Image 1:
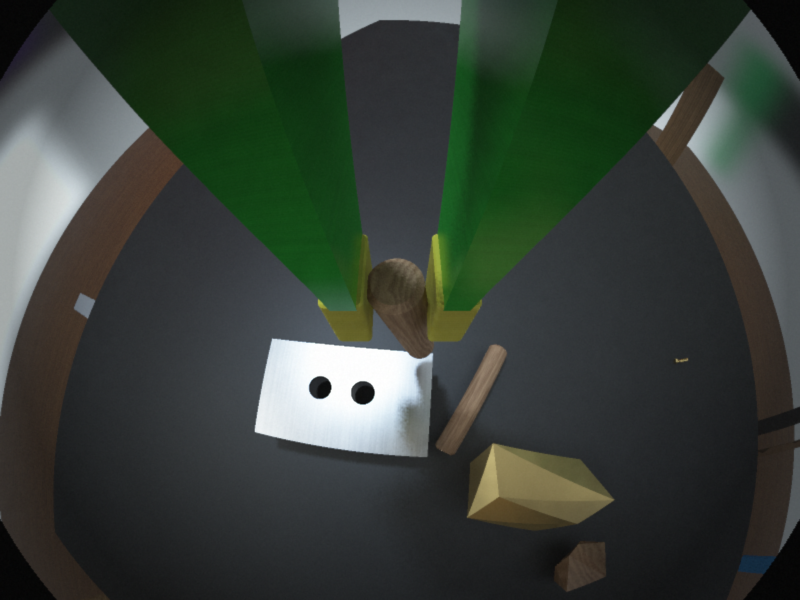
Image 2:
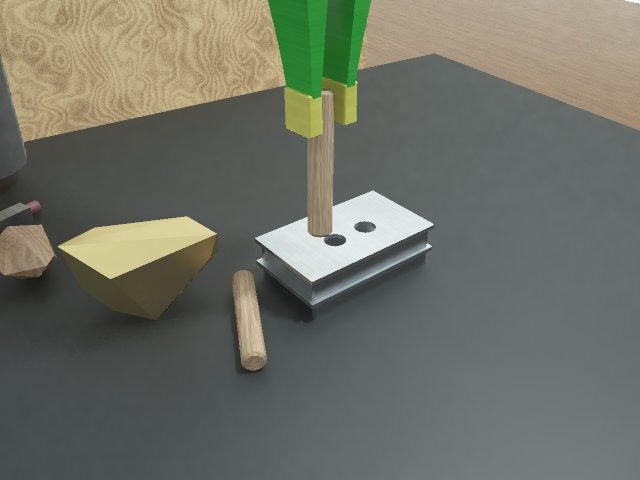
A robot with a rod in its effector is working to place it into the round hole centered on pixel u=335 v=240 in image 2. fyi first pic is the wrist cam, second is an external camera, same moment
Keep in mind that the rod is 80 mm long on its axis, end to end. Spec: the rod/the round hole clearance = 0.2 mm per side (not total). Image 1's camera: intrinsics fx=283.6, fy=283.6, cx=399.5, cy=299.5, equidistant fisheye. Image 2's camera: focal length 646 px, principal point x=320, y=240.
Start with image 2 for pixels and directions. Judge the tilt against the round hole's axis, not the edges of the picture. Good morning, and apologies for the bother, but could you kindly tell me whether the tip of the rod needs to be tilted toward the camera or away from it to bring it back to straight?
Away

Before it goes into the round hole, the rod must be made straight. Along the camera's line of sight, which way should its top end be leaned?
Toward the camera

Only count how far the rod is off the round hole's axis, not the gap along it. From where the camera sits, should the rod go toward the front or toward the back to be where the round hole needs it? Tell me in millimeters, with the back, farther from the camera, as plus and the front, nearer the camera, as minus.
+35 mm

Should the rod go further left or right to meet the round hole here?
right
